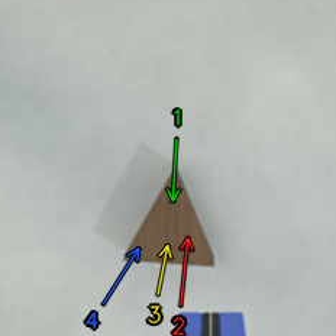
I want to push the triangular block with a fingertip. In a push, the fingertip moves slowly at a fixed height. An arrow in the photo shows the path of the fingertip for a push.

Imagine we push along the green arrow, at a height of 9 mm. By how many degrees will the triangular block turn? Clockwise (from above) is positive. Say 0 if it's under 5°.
0
